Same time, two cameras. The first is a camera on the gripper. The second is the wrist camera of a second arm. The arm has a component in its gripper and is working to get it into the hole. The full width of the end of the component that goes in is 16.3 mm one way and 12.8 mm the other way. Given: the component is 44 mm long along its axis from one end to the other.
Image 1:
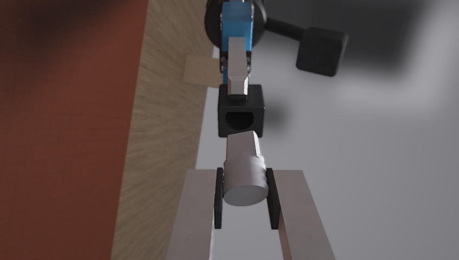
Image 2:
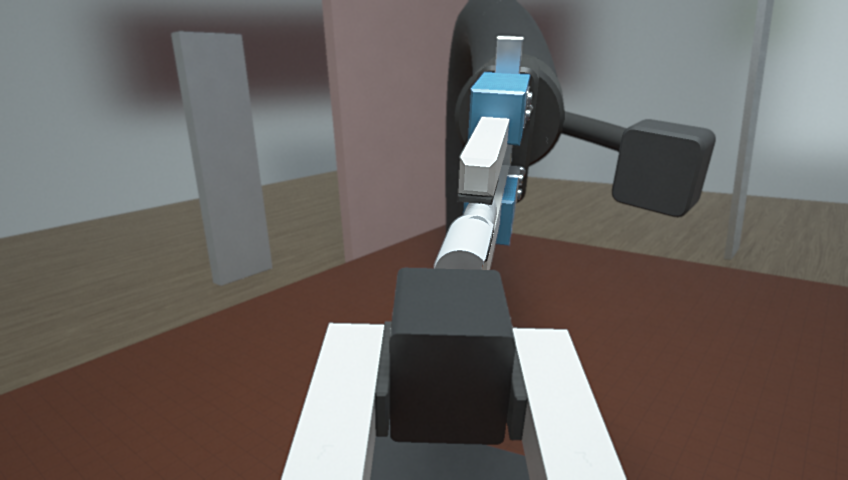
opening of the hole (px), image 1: (239, 118)
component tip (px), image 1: (242, 140)
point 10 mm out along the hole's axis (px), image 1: (239, 129)
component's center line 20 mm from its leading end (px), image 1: (243, 161)
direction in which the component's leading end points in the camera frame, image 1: [0.01, -0.46, 0.89]
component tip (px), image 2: (461, 275)
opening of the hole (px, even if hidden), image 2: (459, 321)
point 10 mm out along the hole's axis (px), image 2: (458, 298)
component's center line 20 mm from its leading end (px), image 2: (471, 244)
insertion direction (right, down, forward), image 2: [-0.01, 0.43, -0.90]
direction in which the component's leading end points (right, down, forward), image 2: [-0.21, 0.42, -0.88]
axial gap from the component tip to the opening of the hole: 20.7 mm
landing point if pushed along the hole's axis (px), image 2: (466, 317)
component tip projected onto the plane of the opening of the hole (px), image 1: (241, 116)
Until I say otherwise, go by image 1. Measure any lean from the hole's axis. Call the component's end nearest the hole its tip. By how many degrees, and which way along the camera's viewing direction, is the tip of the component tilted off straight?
11.4° away from the camera
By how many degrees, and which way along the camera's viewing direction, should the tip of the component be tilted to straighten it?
11.4° toward the camera
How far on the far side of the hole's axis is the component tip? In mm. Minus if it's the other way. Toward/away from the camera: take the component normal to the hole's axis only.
-1.4
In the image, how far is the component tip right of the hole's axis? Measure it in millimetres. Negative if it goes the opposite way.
1.0
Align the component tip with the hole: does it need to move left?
yes
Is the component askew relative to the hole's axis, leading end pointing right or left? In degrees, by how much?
0.5° left
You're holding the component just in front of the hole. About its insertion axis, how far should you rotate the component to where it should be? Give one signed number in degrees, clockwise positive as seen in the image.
+12.3°
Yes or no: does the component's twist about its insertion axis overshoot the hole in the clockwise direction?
No
